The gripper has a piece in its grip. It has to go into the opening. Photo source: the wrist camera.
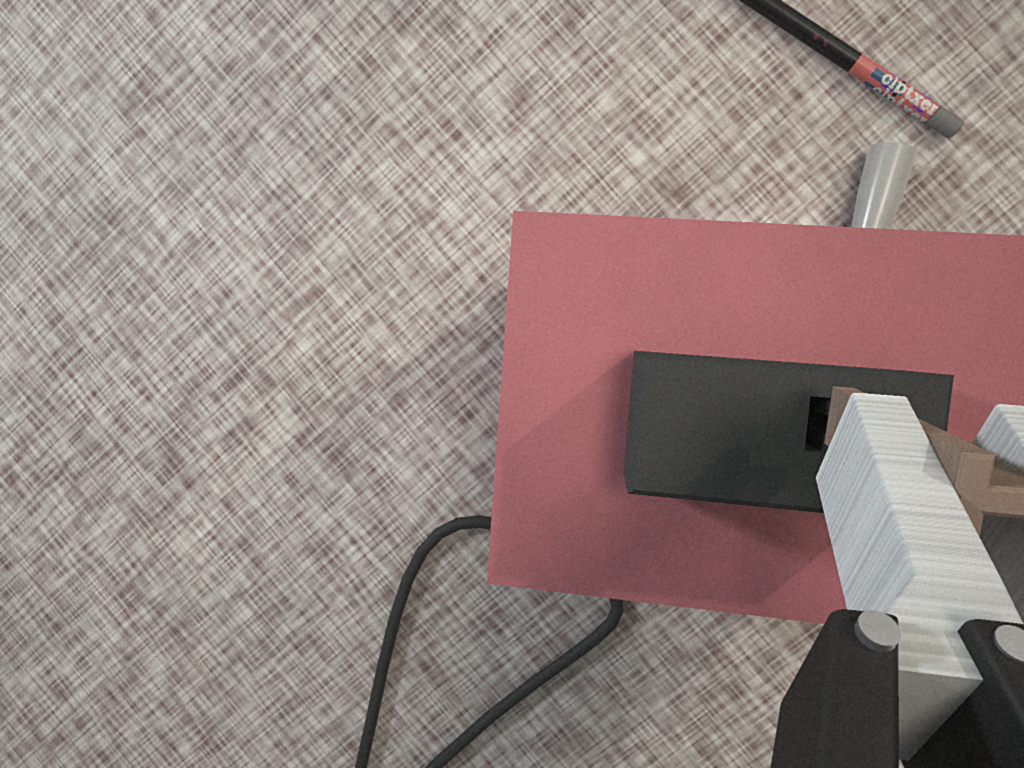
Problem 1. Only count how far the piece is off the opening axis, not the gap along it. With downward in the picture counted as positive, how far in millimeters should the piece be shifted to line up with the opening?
+3.8 mm
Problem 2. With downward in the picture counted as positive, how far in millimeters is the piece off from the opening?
-3.8 mm
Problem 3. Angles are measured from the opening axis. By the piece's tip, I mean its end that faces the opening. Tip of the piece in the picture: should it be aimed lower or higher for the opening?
lower
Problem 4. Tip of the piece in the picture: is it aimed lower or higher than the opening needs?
higher
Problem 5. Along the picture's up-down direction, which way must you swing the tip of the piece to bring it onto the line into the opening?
Downward
